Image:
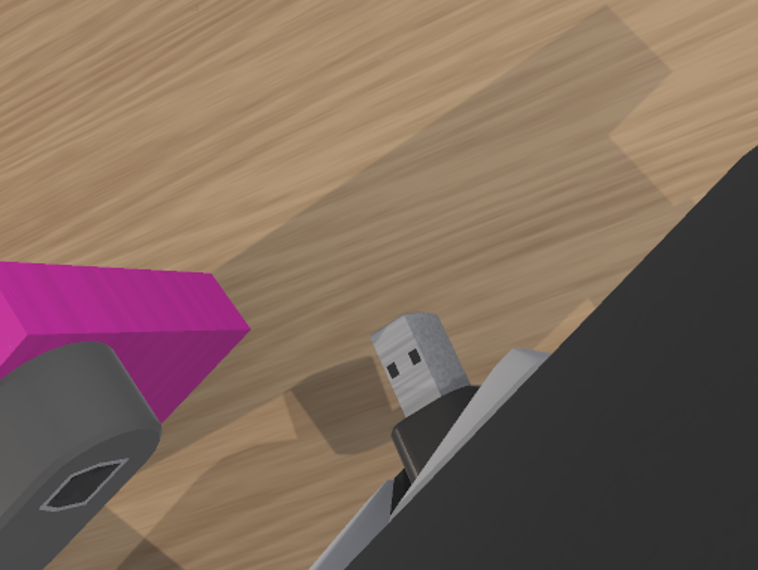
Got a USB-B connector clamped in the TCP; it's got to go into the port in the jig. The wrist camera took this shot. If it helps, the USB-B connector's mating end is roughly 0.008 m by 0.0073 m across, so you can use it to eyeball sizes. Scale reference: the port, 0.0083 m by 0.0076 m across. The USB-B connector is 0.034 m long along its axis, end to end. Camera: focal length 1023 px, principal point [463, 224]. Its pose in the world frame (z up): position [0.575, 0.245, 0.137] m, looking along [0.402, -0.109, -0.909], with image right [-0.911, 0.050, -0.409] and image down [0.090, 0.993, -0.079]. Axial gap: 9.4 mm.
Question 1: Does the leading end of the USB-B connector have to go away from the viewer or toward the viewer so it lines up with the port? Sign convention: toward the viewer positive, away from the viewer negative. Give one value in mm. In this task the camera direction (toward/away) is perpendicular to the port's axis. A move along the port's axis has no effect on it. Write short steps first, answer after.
Tip at [400, 326], port at [81, 486]
Gap along the axis ≈ 9.4 mm
Pushed straight in, it lands at [359, 273]
Its miss has a component of 19.5 px toward the viewer
Scale that way ≈ 2.72 px/mm
Offset = 19.5 / 2.72 = 7.2 mm
So: -7.2
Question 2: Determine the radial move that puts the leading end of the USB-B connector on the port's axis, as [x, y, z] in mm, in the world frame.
[32.3, 25.8, 17.1]
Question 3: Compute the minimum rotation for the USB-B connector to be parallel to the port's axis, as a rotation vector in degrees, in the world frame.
[-4, -3, 12]
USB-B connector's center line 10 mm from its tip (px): [431, 394]
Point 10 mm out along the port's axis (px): [119, 550]
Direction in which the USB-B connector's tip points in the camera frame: [-0.42, -0.83, 0.36]
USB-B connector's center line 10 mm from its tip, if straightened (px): [446, 385]
